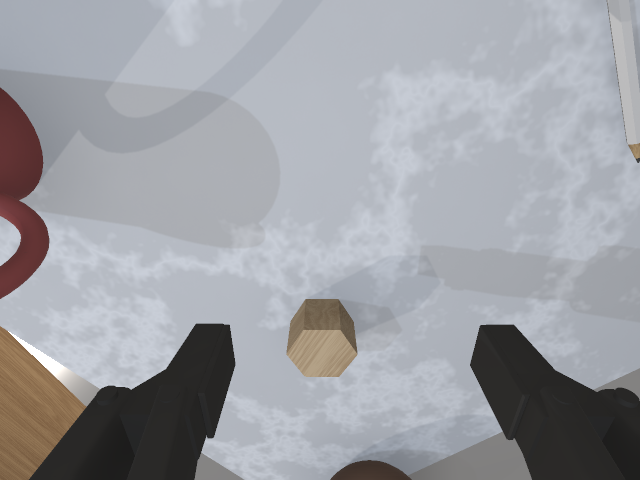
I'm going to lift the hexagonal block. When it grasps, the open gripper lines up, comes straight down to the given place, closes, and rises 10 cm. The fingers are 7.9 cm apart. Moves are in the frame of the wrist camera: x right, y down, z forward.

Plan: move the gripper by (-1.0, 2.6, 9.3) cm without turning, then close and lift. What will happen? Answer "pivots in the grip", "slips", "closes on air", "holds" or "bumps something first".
holds

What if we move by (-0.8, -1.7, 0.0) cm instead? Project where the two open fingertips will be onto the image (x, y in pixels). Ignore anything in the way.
(208, 293) and (449, 294)

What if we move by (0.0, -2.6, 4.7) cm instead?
(258, 258) and (429, 258)
